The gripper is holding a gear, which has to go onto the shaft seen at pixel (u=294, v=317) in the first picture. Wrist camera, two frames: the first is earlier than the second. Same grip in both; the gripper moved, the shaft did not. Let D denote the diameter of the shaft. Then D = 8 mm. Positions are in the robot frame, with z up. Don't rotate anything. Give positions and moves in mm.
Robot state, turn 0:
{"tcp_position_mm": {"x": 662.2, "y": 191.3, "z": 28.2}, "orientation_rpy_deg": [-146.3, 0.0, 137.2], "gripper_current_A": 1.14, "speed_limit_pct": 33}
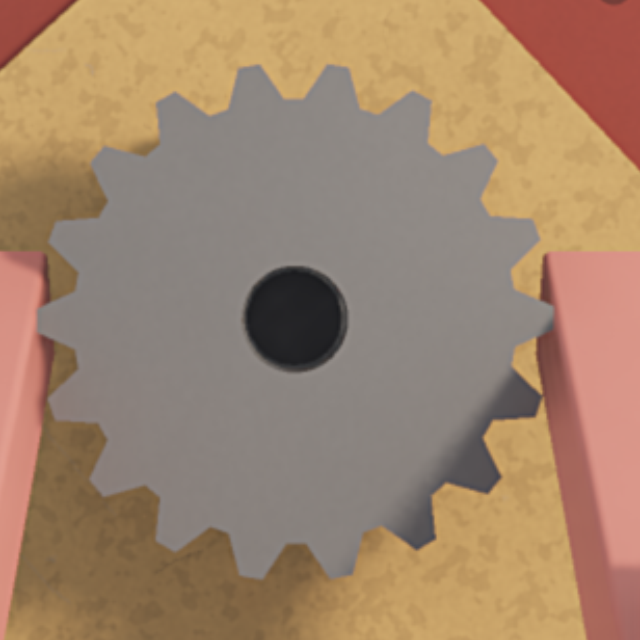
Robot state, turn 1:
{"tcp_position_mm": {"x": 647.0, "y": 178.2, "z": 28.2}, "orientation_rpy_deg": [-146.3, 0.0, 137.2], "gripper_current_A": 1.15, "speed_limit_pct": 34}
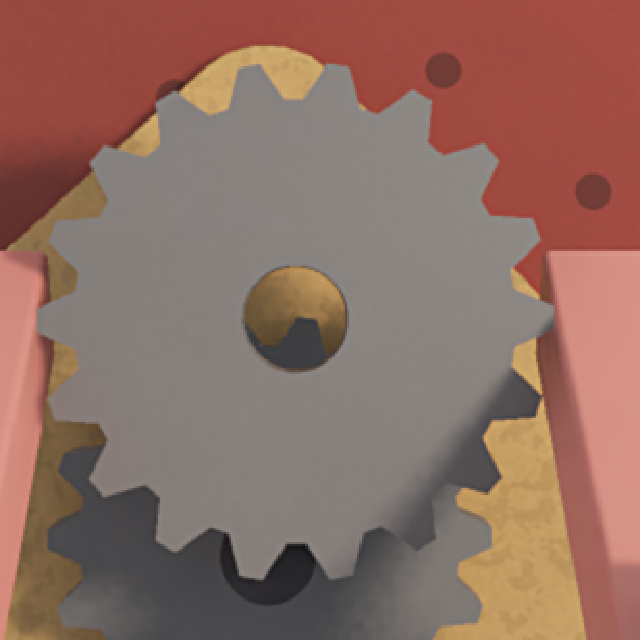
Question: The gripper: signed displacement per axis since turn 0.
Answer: {"x": -15.2, "y": -13.1, "z": 0.0}
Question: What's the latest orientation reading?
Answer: [-146.3, 0.0, 137.2]
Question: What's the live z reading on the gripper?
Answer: 28.2 mm
